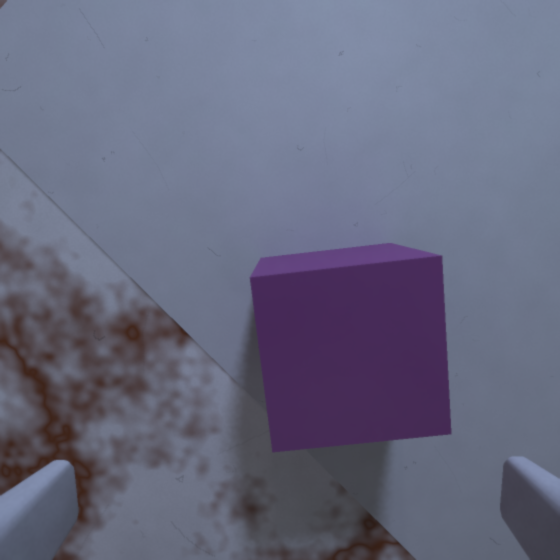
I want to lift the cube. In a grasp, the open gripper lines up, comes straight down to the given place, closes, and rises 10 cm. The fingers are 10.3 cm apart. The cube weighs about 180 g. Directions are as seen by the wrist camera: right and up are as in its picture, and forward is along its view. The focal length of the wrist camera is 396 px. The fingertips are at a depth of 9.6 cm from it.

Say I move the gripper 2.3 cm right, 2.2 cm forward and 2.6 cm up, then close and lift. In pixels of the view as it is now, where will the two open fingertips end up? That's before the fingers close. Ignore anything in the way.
(189, 365) and (536, 361)

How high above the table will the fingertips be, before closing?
6.3 cm

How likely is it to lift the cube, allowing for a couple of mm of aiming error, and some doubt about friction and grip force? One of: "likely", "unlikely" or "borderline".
unlikely

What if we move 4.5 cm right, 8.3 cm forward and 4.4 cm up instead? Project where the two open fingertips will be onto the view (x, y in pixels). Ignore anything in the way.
(270, 296) and (499, 293)

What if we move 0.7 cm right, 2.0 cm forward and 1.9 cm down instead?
(134, 518) and (486, 516)
